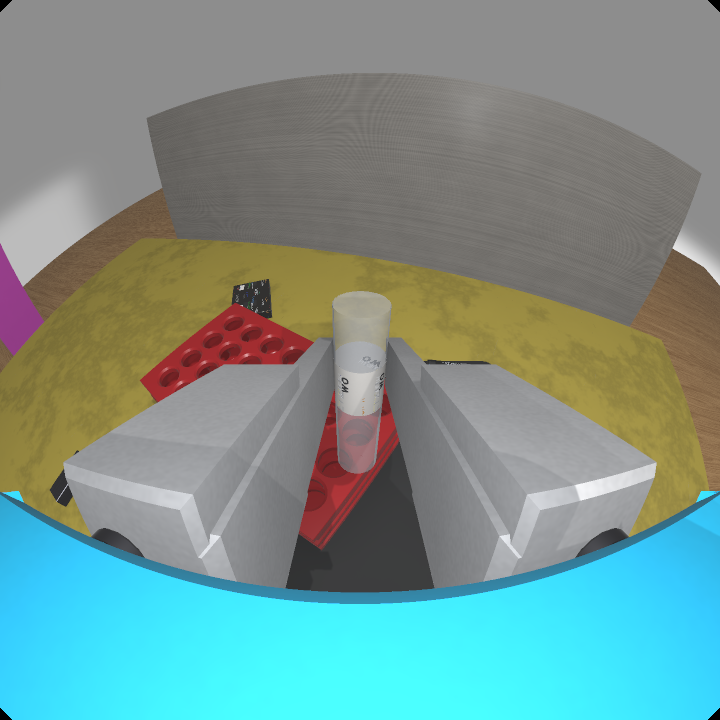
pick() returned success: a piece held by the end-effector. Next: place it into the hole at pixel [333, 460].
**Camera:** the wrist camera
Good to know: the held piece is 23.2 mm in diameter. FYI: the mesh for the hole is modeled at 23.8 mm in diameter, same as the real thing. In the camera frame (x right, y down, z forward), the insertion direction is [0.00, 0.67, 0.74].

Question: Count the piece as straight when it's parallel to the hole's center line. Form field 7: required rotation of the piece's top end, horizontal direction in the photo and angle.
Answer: Left, 2.7°
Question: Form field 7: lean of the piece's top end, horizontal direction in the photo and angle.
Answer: Right, 2.7°
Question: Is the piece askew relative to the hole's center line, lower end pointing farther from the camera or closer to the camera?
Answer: closer
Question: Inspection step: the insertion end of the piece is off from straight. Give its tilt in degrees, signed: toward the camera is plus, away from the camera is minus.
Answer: 10.3°
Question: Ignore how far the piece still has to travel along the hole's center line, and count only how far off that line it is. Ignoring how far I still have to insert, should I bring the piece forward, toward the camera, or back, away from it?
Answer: I should bring it back.
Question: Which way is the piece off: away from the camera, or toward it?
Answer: toward
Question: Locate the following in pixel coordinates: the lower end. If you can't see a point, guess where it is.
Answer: (357, 458)
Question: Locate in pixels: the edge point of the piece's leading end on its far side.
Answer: (355, 445)
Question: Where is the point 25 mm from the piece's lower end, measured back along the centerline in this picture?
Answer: (357, 432)
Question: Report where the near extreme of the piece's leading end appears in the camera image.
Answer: (359, 472)
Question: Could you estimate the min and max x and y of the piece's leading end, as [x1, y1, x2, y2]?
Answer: [339, 445, 374, 472]
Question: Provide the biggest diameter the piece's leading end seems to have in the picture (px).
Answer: 34
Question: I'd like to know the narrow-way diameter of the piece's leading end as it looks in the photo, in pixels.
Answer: 28
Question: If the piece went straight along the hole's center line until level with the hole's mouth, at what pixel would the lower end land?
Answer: (357, 479)
